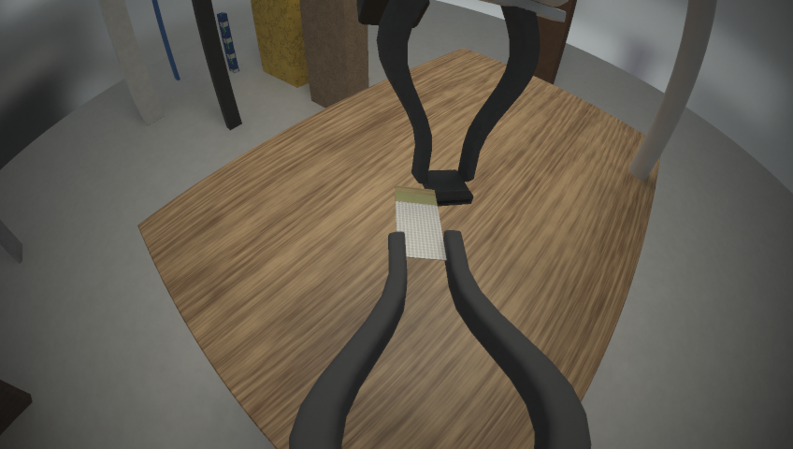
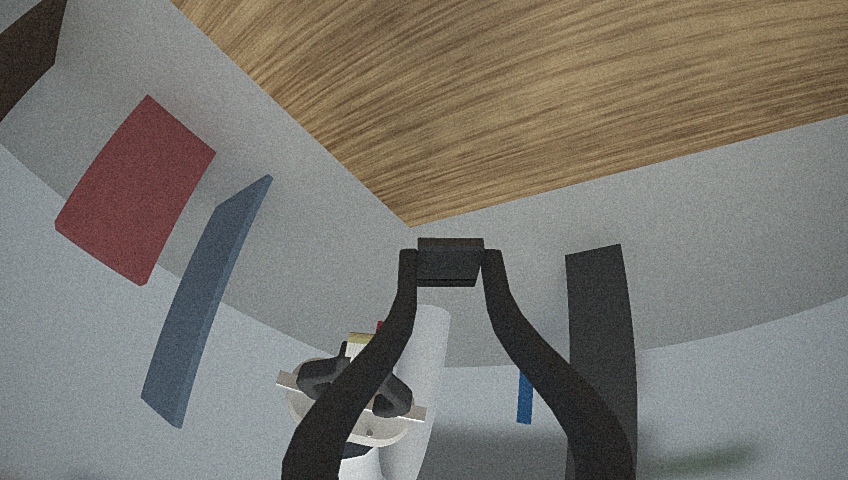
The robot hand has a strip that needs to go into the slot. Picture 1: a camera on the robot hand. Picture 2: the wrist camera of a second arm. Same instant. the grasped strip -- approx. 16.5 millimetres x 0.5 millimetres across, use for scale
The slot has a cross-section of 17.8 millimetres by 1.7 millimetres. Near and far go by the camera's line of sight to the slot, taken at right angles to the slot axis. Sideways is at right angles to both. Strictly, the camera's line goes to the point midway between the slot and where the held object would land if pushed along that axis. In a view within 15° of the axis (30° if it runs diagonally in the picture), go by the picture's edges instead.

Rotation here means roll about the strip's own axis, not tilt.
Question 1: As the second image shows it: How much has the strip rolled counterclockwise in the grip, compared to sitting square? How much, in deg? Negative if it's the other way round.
10
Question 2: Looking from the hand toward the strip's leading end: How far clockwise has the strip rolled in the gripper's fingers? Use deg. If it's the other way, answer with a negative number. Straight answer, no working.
10
